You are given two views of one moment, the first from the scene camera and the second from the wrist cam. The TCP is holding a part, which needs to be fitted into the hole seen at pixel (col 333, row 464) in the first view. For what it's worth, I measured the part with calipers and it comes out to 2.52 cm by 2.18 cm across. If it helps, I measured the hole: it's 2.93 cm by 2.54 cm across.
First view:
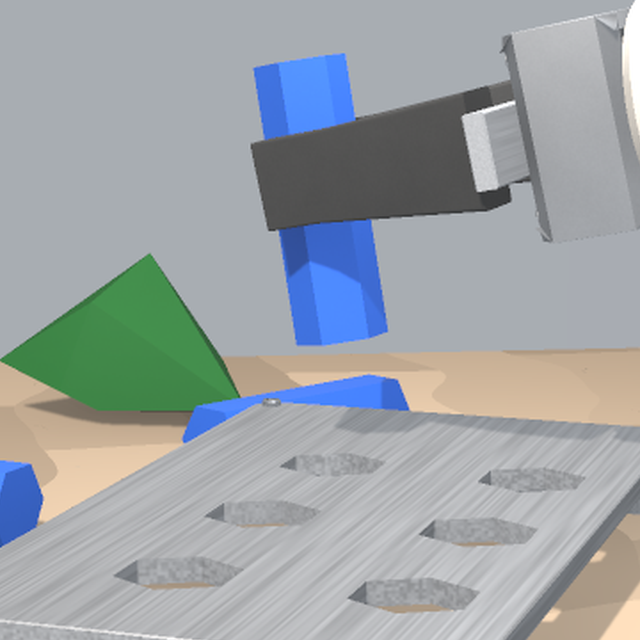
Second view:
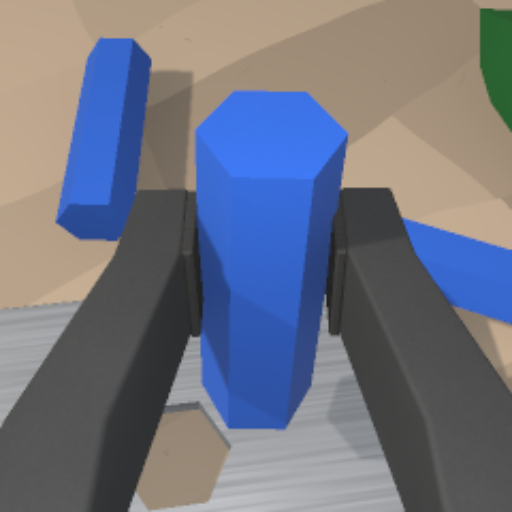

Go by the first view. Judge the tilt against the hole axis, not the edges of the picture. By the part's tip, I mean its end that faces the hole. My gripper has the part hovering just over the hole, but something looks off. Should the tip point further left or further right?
Further left.
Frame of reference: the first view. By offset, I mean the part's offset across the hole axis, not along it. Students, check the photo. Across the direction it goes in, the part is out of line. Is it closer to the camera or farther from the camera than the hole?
Farther
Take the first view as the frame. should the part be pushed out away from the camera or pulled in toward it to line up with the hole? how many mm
pulled in toward the camera, 21 mm
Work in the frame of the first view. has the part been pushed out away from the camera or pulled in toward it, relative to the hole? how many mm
pushed out away from the camera, 21 mm
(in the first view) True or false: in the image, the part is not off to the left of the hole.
True
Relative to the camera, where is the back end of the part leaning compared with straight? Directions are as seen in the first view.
Away from the camera
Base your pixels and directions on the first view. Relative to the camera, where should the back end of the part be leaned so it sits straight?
Toward the camera
